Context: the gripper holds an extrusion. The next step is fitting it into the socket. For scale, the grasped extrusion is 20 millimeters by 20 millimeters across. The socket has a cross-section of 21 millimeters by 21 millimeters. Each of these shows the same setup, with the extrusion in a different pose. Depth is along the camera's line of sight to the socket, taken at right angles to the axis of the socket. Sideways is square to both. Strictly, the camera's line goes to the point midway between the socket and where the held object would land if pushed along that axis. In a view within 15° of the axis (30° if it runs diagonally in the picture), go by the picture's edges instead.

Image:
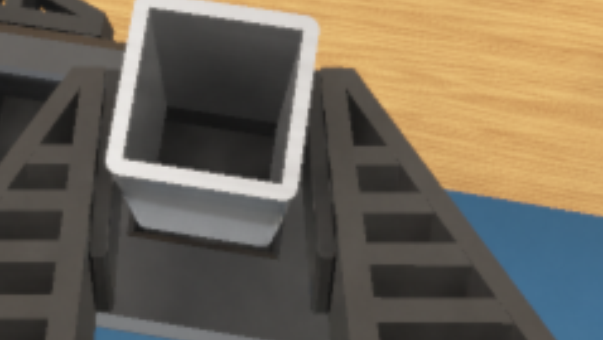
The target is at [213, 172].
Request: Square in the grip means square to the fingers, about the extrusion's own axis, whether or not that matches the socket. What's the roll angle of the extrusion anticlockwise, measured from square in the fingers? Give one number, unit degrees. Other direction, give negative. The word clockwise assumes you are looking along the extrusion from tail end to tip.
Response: -8.7
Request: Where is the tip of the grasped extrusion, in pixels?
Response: [213, 169]

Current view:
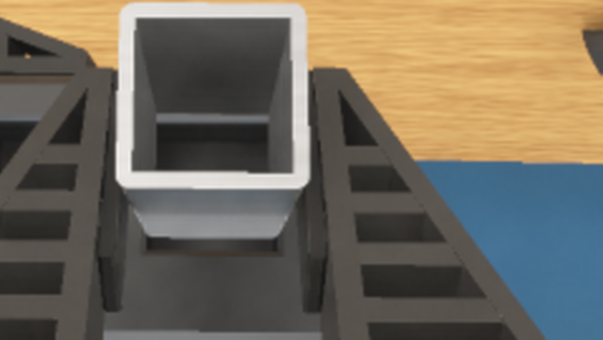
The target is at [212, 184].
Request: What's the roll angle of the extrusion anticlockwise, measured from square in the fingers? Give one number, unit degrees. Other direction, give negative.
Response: 0.0
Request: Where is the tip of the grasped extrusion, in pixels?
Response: [212, 169]

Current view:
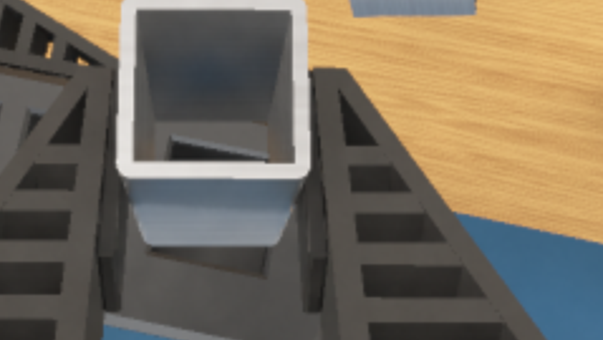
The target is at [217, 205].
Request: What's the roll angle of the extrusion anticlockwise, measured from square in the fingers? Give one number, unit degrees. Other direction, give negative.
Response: 0.0
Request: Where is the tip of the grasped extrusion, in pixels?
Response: [211, 177]

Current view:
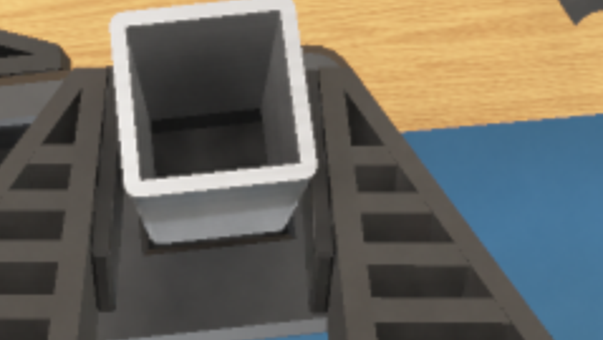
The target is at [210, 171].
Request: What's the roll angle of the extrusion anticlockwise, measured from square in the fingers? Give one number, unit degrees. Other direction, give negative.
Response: 6.6
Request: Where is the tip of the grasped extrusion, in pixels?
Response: [211, 169]

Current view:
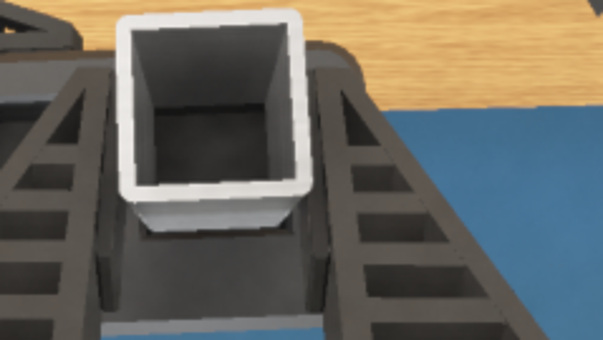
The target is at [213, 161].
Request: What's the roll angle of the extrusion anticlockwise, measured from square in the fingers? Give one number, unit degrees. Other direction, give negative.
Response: 2.7
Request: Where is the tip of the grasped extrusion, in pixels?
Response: [211, 161]

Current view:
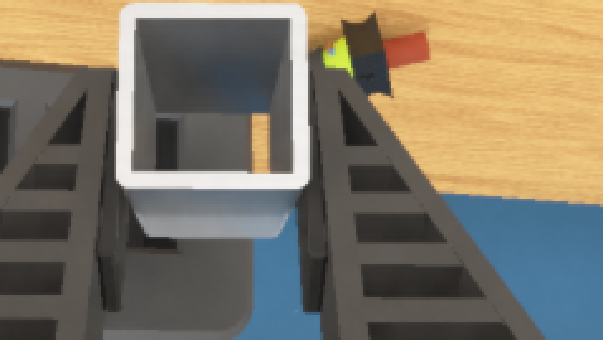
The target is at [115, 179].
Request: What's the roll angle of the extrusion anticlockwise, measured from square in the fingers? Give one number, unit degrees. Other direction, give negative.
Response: 0.0
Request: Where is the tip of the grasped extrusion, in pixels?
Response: [212, 169]

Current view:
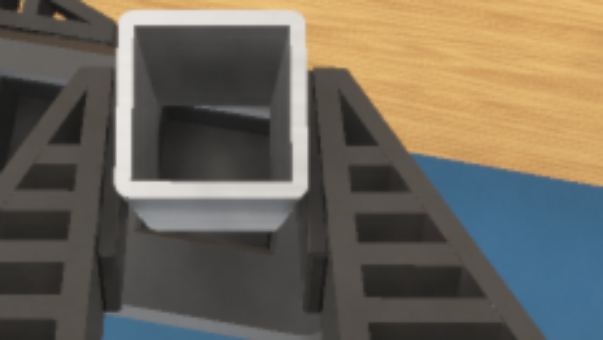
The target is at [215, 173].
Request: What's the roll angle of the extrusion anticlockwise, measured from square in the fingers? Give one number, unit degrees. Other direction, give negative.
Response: 0.0
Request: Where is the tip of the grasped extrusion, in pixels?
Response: [213, 162]

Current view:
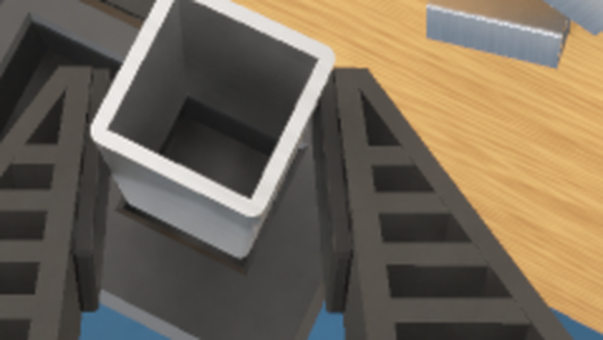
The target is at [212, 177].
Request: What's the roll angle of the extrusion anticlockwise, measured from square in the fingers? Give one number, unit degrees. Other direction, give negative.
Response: -25.9
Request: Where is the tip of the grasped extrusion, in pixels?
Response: [213, 169]
